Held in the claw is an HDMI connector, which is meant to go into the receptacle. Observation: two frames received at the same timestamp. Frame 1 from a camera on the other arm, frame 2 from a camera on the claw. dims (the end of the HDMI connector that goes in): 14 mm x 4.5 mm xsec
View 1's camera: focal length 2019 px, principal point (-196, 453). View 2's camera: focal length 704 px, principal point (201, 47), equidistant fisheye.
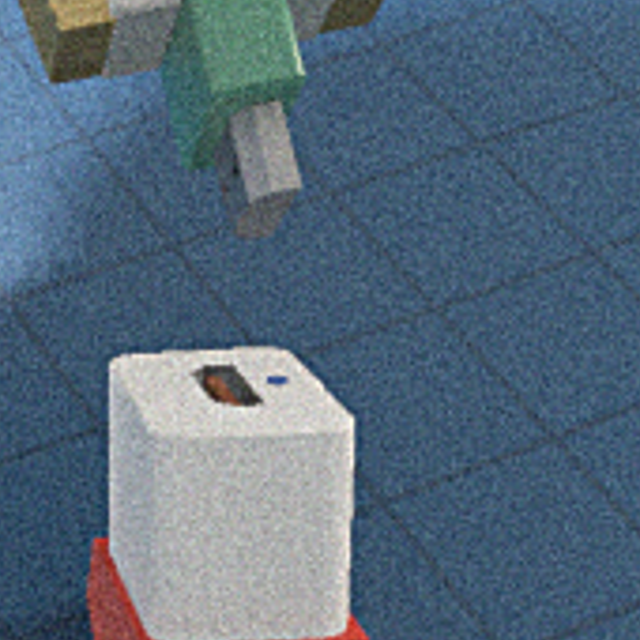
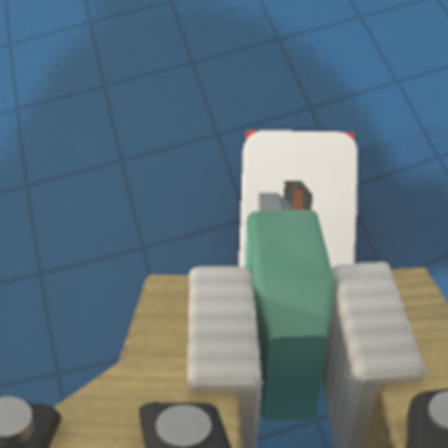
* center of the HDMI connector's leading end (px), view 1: (264, 217)
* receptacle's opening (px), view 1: (224, 385)
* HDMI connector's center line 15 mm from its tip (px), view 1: (228, 72)
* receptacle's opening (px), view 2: (297, 223)
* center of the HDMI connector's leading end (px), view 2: (272, 232)
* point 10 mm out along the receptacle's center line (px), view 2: (297, 228)
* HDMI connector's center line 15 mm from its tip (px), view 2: (282, 301)
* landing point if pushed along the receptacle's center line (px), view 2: (275, 224)
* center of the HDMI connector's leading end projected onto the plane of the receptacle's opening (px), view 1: (260, 382)
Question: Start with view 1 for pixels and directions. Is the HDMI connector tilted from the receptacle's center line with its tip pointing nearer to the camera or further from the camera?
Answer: nearer
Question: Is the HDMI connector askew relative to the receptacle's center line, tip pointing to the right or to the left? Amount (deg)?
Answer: 14 degrees right
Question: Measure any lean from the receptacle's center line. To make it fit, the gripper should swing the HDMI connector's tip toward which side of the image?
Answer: Left
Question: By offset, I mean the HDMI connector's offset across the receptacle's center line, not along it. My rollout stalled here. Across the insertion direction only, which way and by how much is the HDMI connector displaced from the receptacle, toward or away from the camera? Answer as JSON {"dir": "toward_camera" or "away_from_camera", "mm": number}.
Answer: {"dir": "away_from_camera", "mm": 1.0}
